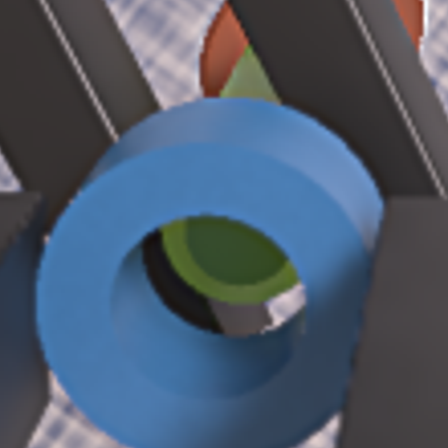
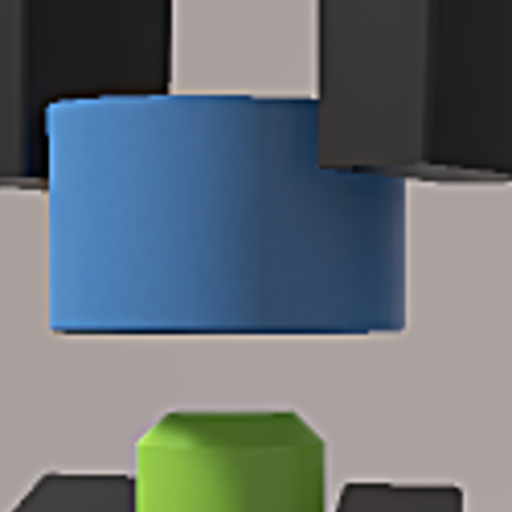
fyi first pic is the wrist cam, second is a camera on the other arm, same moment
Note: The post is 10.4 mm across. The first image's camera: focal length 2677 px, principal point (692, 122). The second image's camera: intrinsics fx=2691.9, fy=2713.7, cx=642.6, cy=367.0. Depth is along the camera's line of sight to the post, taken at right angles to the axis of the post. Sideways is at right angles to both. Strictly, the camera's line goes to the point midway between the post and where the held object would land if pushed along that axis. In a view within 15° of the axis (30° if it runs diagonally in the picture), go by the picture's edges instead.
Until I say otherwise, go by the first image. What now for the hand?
It's lined up and straight, so push it straight on.

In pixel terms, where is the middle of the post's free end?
(240, 233)

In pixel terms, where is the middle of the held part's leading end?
(232, 249)

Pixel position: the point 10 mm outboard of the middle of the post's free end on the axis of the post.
(221, 278)

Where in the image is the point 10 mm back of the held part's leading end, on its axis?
(212, 296)

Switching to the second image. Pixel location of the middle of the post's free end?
(231, 412)

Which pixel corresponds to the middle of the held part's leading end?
(229, 332)

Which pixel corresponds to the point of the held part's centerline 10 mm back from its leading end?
(229, 150)

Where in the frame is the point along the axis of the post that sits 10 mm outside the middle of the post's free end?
(231, 230)

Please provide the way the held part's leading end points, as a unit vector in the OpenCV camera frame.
[0.00, 1.00, 0.02]

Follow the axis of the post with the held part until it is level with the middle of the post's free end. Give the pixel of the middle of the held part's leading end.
(229, 412)

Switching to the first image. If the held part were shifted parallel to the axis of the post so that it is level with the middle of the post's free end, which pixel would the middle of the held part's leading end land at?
(240, 231)
